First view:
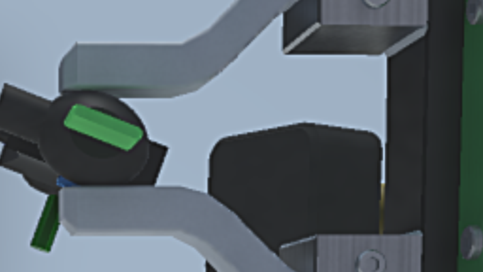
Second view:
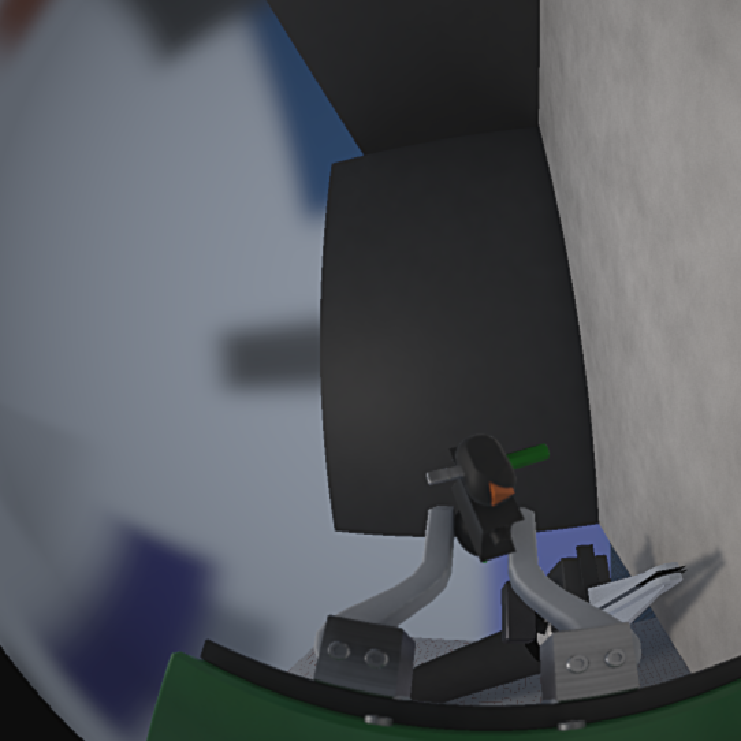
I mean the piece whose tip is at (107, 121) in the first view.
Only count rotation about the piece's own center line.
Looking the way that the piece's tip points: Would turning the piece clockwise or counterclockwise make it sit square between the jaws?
Clockwise
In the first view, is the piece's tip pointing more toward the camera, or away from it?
Toward
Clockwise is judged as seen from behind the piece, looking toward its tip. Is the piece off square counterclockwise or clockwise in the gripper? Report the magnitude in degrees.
Counterclockwise, 21 degrees
